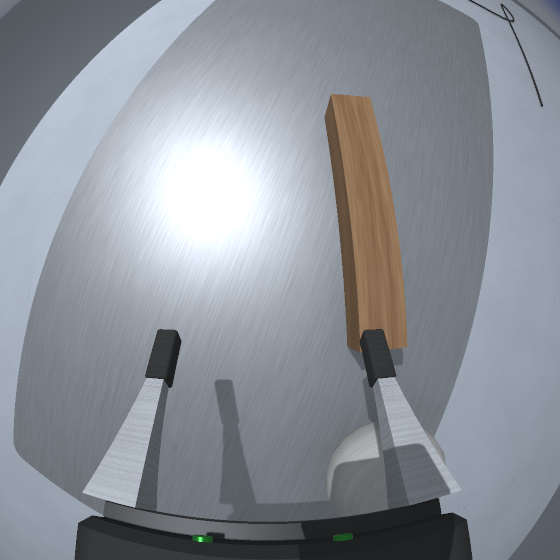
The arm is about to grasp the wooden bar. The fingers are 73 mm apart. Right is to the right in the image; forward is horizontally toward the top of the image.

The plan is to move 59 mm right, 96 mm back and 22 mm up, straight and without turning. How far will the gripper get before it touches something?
All the way

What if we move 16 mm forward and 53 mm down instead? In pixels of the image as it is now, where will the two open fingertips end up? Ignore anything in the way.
(208, 302) and (332, 302)

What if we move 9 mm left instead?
(159, 334) and (339, 336)
